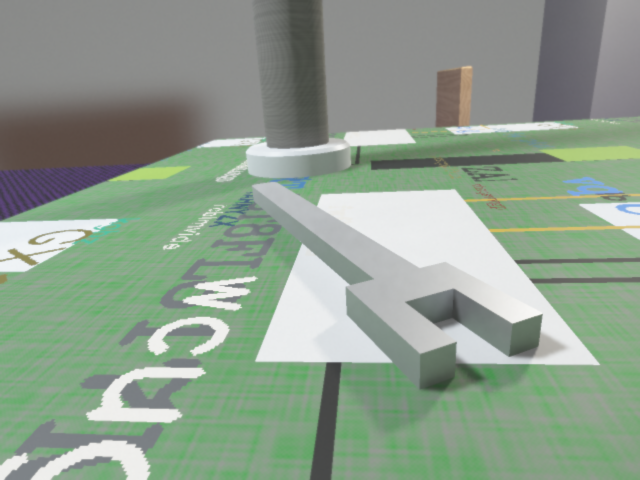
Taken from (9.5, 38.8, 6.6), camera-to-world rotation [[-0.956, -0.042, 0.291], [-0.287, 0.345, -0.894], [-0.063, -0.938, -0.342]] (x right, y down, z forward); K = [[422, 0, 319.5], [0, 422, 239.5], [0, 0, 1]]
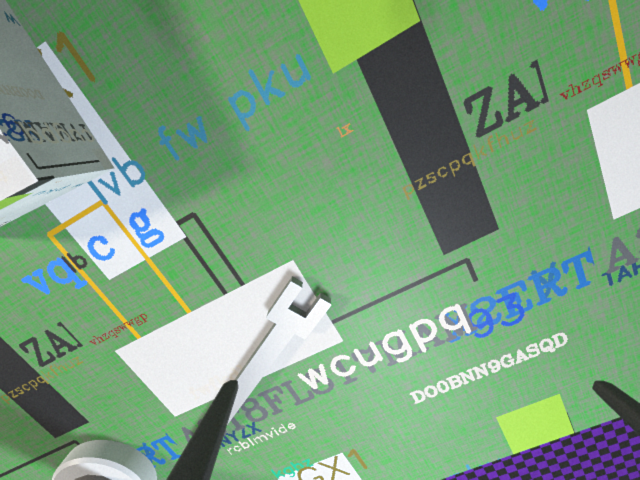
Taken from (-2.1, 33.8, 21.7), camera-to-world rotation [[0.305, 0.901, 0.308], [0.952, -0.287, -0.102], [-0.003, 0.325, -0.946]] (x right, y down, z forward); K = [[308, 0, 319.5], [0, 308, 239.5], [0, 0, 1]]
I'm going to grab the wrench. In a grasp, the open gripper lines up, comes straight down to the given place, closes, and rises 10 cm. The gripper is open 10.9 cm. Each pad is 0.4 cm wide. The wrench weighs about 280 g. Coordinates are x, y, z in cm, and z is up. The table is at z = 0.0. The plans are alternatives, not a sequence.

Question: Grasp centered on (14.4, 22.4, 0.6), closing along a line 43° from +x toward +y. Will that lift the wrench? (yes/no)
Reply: yes

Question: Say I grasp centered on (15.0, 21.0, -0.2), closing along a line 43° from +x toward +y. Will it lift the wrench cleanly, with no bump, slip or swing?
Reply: No
